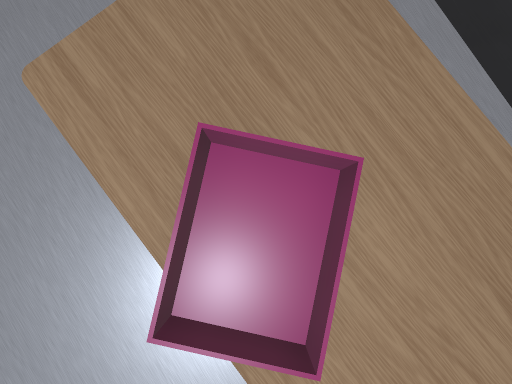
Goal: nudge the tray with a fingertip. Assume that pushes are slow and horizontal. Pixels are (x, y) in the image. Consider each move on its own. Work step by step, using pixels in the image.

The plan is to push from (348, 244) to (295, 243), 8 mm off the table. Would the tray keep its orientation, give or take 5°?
Center of mass: (257, 243)
The line of the push goes through the center of mass.
That leaves almost no lever to turn it.
Answer: Yes.

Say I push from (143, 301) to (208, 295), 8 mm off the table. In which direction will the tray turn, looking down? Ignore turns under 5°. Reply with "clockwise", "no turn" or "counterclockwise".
Center of mass: (257, 243)
Looking along the push, its line passes 48 mm right of the center of mass.
Pushing on the right turns it counterclockwise.
Answer: counterclockwise

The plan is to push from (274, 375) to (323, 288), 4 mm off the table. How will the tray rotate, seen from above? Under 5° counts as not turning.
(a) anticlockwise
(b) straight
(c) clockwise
Center of mass: (257, 243)
Looking along the push, its line passes 80 mm right of the center of mass.
Pushing on the right turns it counterclockwise.
Answer: a

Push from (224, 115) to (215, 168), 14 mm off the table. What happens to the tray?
Center of mass: (257, 243)
Looking along the push, its line passes 51 mm right of the center of mass.
Pushing on the right turns it counterclockwise.
Answer: It slides, and turns counterclockwise by about 10° (seen from above).

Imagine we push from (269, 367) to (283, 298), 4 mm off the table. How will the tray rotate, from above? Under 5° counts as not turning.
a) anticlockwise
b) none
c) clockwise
Center of mass: (257, 243)
Looking along the push, its line passes 37 mm right of the center of mass.
Pushing on the right turns it counterclockwise.
Answer: a

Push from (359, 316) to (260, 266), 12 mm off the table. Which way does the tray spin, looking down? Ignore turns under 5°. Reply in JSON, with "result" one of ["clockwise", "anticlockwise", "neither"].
Center of mass: (257, 243)
Looking along the push, its line passes 19 mm left of the center of mass.
Pushing on the left turns it clockwise.
Answer: {"result": "clockwise"}

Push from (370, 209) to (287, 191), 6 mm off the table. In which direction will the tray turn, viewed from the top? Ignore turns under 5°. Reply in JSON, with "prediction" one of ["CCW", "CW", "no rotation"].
Center of mass: (257, 243)
Looking along the push, its line passes 55 mm right of the center of mass.
Pushing on the right turns it counterclockwise.
Answer: {"prediction": "CCW"}

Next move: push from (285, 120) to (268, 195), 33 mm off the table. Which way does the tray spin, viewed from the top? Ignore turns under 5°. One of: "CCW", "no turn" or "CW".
Center of mass: (257, 243)
The line of the push goes through the center of mass.
That leaves almost no lever to turn it.
Answer: no turn
